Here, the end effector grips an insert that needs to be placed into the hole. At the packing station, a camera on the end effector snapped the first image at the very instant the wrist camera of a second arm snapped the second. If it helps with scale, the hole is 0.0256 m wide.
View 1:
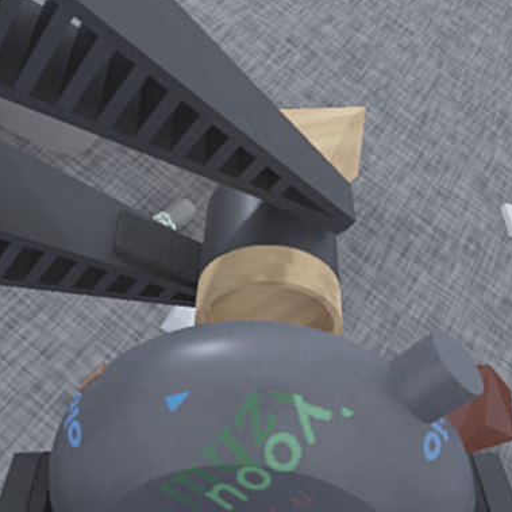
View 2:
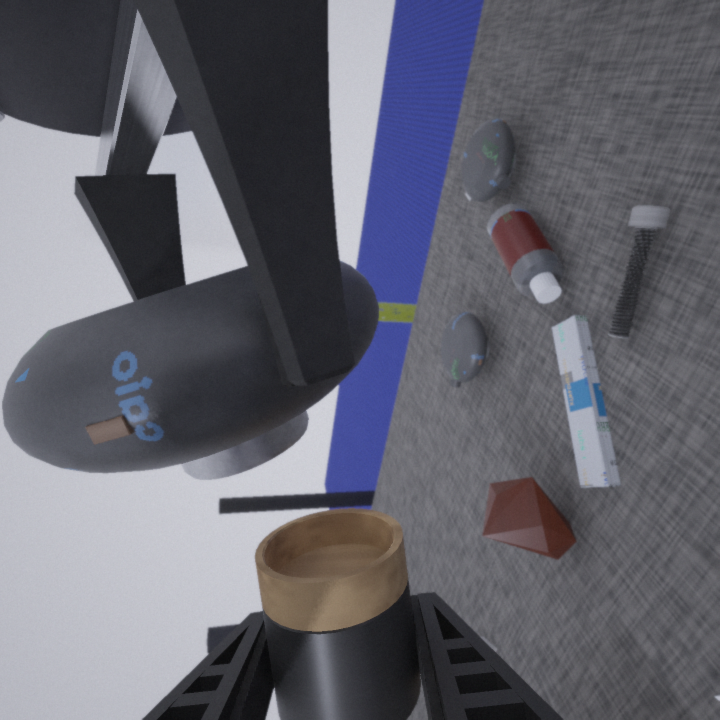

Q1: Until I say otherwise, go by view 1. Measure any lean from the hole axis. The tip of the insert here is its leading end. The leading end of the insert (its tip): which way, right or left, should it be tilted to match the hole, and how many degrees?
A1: Left, 2°
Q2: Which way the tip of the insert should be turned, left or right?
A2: It should be turned to the left.
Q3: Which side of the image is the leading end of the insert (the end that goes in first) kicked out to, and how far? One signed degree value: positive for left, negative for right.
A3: -2°
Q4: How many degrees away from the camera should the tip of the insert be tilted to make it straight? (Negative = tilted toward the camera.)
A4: -14°
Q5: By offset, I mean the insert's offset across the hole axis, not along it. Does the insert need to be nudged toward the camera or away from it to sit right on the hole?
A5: Away from it
